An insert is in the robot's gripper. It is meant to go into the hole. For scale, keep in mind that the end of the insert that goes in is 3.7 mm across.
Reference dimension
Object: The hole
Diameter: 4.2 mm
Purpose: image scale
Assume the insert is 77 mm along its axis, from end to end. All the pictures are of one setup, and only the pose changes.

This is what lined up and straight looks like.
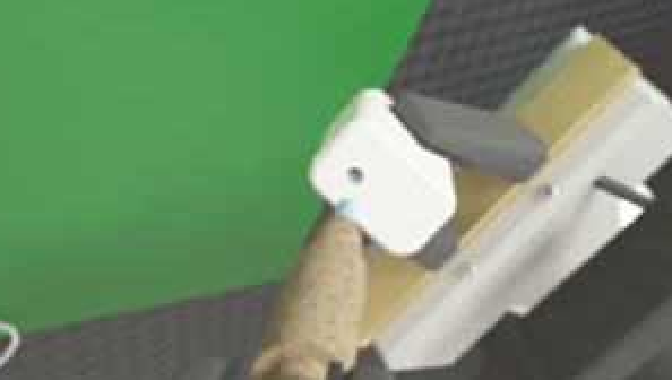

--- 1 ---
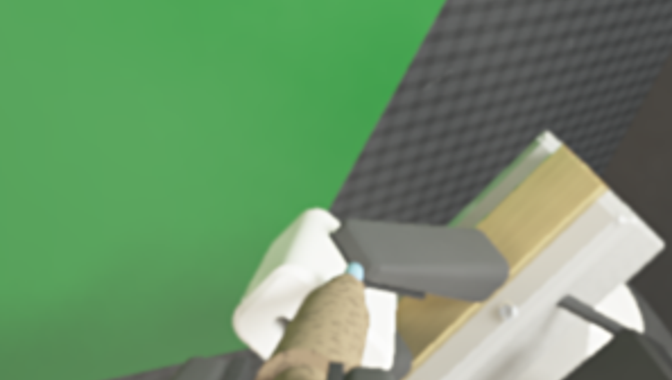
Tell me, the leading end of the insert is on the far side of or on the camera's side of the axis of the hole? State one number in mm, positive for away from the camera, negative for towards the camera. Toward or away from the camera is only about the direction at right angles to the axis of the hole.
-14.6
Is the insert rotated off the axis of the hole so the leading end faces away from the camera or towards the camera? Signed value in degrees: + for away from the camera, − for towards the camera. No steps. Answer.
9
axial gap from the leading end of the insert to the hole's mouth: 0.4 mm

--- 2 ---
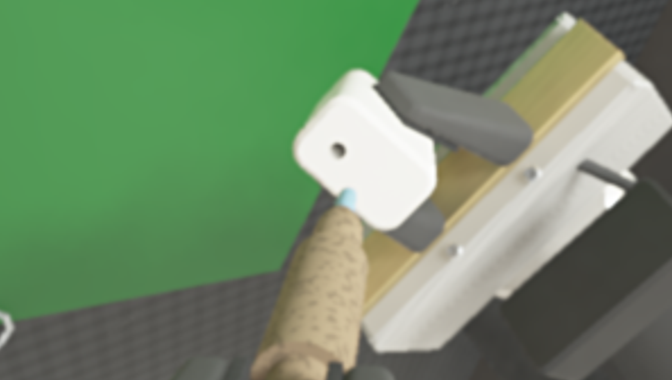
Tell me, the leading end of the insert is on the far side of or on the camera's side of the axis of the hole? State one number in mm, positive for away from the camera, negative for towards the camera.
0.9
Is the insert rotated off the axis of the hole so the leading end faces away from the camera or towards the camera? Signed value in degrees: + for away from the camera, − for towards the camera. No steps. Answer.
-2
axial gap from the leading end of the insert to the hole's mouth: 21.5 mm

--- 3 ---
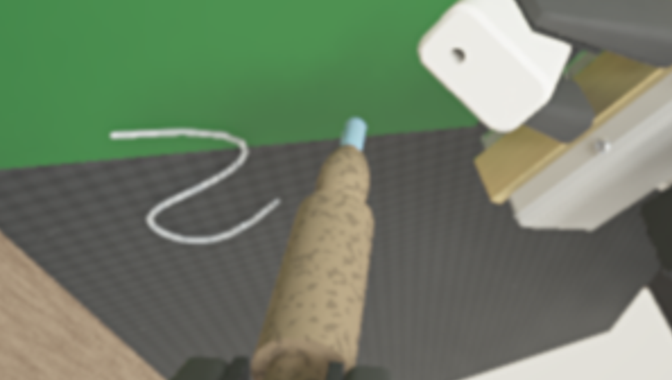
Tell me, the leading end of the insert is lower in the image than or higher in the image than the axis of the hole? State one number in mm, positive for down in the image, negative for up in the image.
-1.1
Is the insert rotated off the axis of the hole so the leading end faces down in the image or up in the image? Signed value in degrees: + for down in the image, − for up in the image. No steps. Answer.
-1
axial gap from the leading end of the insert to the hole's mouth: 42.1 mm

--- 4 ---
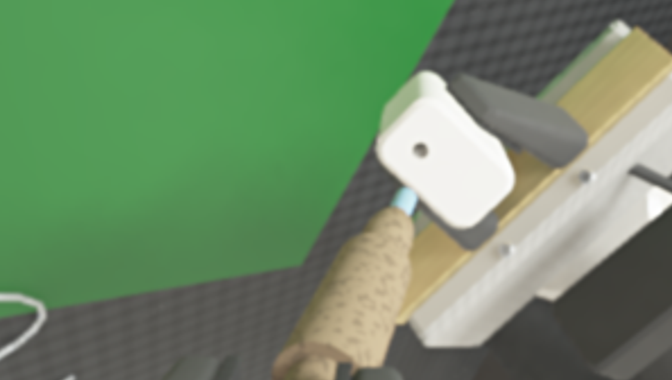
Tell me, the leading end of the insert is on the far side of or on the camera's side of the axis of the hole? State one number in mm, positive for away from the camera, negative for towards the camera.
0.8
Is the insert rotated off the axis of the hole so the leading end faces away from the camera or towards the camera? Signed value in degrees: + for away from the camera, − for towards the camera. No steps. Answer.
-2
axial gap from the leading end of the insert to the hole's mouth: 27.8 mm
